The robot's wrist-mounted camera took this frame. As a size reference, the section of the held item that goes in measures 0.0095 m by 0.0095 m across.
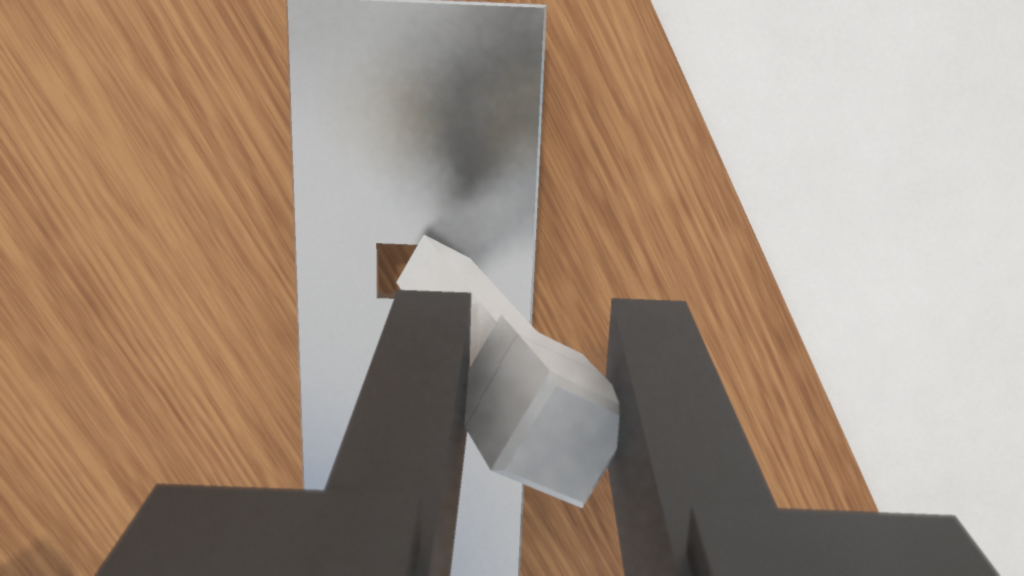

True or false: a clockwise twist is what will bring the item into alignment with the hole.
False

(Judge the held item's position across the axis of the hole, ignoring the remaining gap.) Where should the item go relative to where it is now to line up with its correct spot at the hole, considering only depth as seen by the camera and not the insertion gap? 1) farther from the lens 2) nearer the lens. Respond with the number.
1

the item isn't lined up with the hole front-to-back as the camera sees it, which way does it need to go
back, away from the camera

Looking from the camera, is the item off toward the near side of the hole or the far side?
Near side

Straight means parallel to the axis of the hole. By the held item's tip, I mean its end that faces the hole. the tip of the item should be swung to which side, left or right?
right

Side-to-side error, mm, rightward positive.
5 mm

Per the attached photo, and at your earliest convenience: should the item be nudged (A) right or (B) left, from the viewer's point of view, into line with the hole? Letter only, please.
B

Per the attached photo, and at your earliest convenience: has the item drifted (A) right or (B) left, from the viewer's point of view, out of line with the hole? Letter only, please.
A

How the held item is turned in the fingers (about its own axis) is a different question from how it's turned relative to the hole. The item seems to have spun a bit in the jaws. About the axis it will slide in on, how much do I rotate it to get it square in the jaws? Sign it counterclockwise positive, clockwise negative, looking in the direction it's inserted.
30°

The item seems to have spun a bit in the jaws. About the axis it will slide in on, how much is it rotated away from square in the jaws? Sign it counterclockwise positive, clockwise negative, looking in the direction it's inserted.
-30°

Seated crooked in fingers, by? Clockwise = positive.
+30°
